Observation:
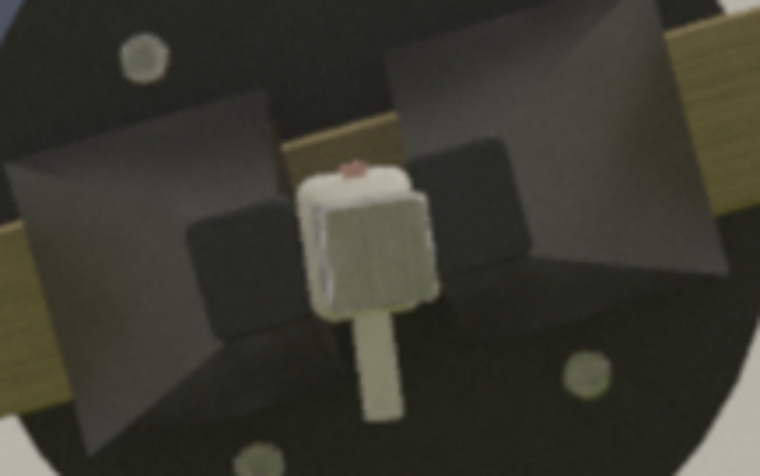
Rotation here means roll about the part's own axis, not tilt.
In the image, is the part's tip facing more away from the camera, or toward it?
toward

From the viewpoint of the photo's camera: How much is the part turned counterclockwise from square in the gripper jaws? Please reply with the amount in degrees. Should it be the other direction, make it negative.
-8
